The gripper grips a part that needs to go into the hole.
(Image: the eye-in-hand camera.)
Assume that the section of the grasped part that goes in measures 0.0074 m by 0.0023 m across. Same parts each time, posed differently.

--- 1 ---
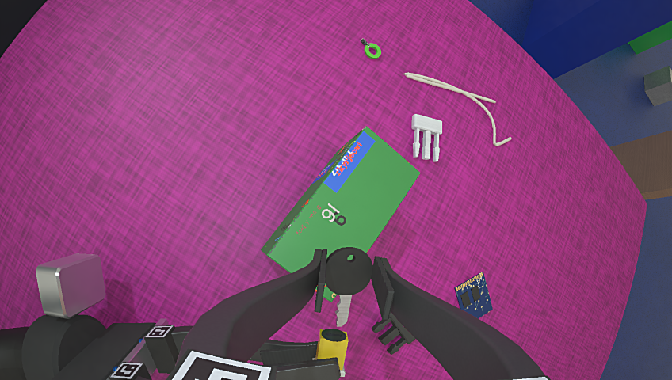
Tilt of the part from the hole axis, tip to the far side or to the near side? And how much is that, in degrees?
0°
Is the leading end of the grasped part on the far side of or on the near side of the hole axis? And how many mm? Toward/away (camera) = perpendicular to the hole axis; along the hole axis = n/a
0 mm
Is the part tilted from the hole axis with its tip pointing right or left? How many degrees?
0°
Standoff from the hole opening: 6 mm

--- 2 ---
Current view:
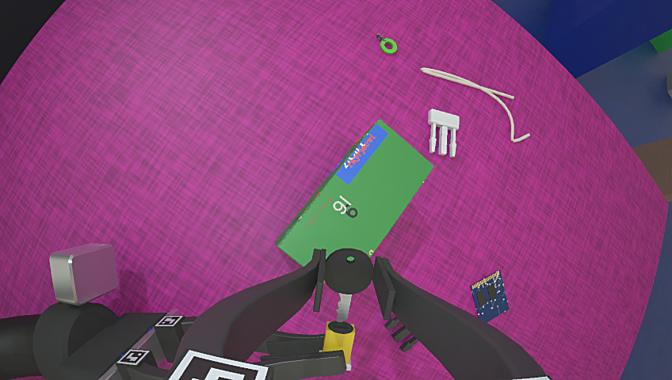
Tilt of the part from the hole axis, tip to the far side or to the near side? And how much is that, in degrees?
Far side, 9°
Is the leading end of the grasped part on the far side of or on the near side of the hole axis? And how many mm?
Far side, 6 mm
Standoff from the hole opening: 0 mm

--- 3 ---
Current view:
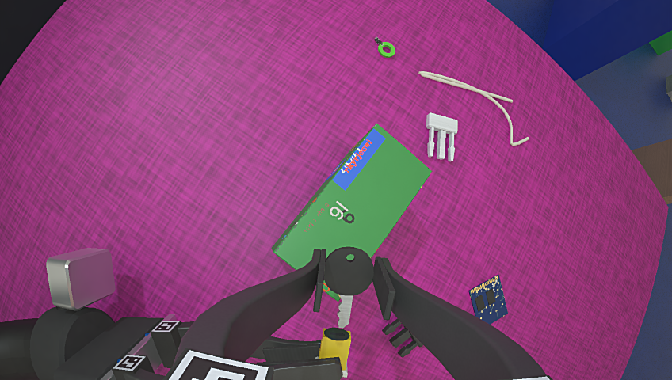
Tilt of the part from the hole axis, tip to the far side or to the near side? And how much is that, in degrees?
Near side, 2°
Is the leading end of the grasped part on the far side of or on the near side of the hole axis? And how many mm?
Far side, 2 mm
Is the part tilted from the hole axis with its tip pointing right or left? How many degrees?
Right, 2°
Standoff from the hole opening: 3 mm

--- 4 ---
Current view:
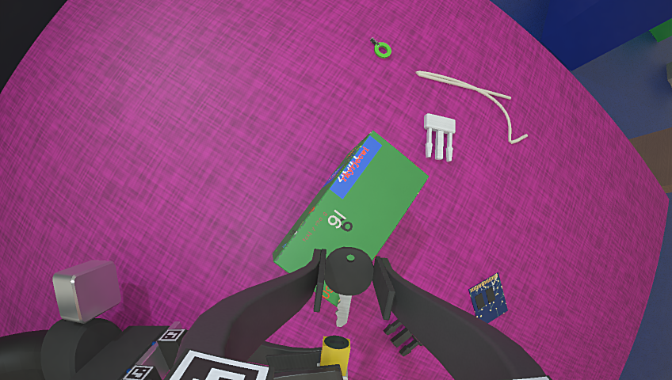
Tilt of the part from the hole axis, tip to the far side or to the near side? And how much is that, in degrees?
Near side, 2°
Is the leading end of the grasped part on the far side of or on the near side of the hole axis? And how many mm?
0 mm
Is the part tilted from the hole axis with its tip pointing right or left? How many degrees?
Left, 1°
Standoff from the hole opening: 11 mm
